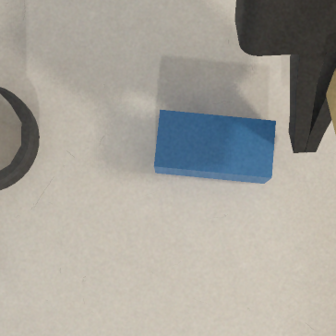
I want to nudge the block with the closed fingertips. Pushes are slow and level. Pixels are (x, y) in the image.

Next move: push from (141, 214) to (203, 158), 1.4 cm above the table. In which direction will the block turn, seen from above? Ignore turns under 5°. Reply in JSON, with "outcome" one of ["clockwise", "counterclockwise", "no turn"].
{"outcome": "clockwise"}
